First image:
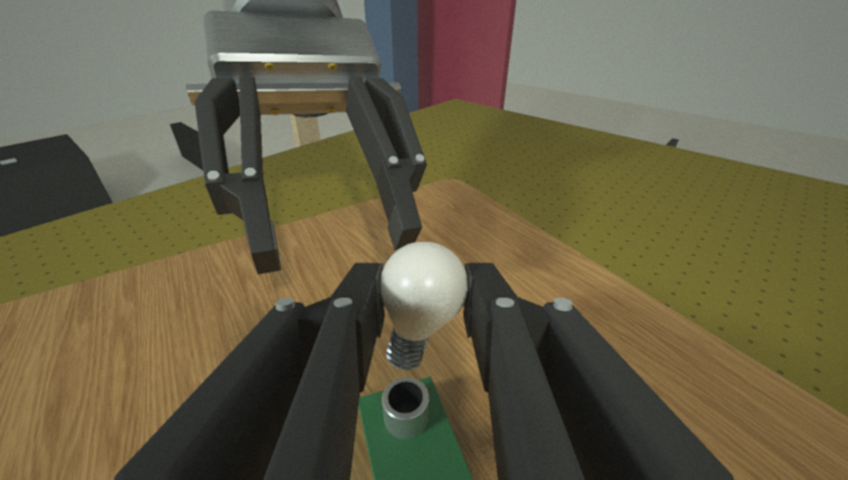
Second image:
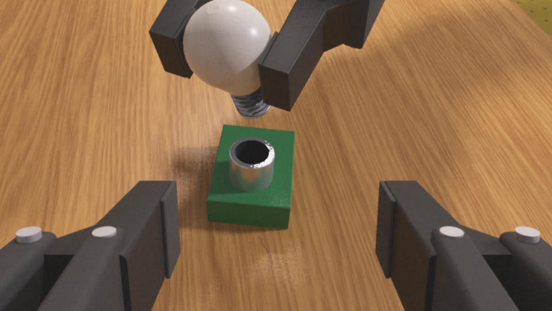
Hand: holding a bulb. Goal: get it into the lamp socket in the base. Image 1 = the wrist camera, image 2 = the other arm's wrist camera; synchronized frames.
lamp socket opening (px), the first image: (405, 396)
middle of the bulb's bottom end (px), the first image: (403, 359)
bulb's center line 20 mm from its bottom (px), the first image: (416, 313)
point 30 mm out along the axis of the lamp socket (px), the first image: (403, 349)
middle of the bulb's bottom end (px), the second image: (254, 106)
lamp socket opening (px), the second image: (252, 152)
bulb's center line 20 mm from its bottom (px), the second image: (239, 69)
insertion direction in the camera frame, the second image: [-0.07, 0.71, 0.70]
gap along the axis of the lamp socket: 25 mm
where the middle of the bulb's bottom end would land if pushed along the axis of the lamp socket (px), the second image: (252, 151)
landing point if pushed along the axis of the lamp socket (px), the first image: (405, 397)
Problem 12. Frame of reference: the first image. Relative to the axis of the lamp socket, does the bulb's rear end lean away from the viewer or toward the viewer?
away
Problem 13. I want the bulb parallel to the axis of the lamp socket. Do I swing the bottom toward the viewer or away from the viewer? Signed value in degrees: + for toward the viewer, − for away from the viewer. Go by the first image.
-14
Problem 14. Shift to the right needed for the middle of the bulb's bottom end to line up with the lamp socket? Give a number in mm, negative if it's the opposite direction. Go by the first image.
0
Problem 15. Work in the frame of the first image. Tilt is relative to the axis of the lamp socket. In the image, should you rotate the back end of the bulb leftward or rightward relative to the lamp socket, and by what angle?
Leftward, 15°
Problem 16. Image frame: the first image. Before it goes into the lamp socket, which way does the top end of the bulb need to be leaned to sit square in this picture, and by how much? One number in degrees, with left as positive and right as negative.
15°
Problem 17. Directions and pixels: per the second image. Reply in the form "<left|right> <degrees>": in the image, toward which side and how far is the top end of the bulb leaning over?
left 19
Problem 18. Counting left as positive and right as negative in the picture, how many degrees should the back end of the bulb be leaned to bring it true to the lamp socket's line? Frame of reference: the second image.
-19°
